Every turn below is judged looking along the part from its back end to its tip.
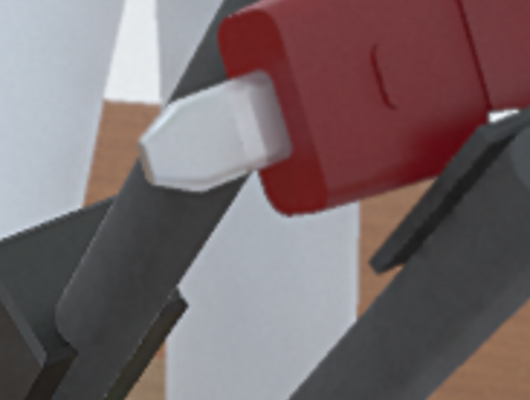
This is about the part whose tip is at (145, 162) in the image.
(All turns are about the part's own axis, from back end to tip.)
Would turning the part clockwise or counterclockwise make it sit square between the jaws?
Clockwise
